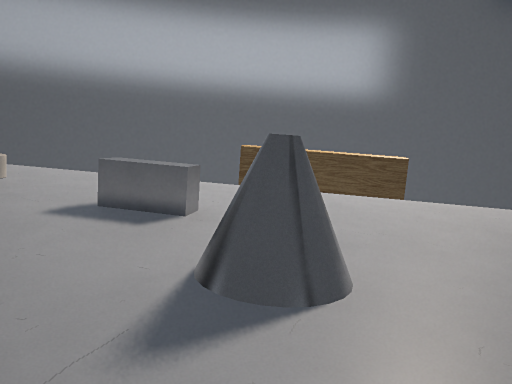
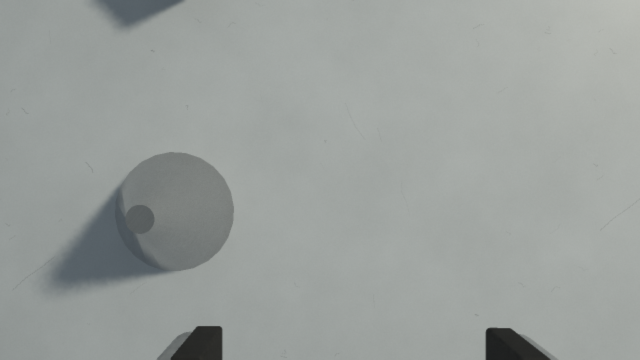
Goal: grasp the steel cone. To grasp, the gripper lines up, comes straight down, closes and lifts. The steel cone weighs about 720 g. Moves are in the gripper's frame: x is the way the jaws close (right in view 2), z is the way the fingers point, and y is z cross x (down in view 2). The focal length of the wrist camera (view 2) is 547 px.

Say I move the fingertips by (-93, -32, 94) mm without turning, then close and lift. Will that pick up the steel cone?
No

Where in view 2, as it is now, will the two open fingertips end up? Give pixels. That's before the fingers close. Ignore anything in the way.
(54, 217) and (218, 218)
